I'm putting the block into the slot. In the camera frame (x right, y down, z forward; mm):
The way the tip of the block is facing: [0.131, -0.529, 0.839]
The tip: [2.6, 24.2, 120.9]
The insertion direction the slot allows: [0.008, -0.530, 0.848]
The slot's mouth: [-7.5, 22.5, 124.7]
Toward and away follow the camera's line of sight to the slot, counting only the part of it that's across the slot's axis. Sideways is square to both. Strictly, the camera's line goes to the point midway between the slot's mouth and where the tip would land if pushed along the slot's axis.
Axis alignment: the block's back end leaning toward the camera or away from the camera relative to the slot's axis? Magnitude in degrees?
Away, 1 deg
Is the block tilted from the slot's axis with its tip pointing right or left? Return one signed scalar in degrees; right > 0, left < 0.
7
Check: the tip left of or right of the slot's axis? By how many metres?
Right, 0.0102 m
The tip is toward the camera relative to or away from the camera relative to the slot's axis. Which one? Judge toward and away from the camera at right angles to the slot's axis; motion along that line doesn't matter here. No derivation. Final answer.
Toward
